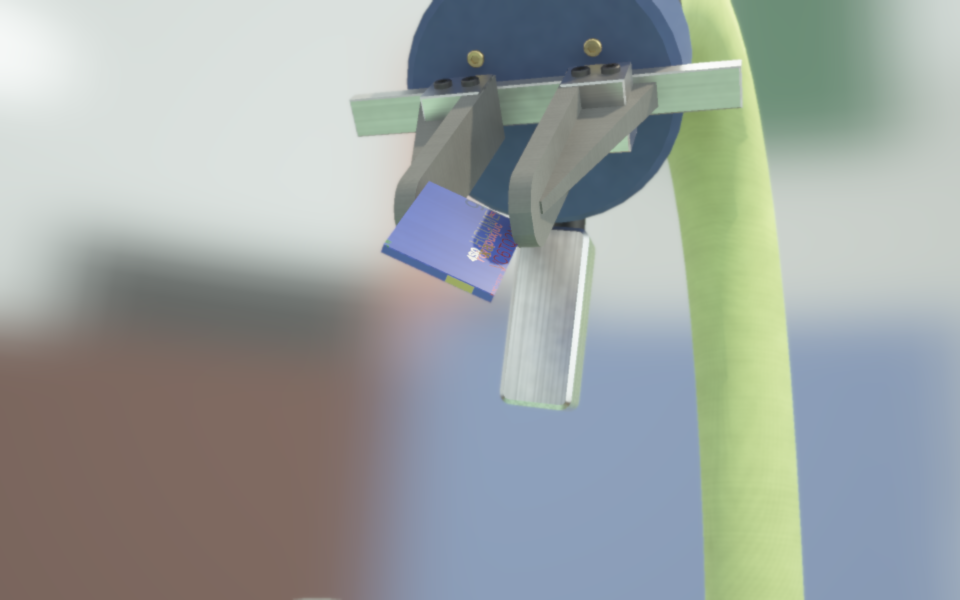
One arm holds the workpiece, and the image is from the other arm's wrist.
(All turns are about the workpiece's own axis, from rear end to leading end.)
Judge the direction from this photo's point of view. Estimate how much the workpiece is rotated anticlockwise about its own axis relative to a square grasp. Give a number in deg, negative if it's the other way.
-30
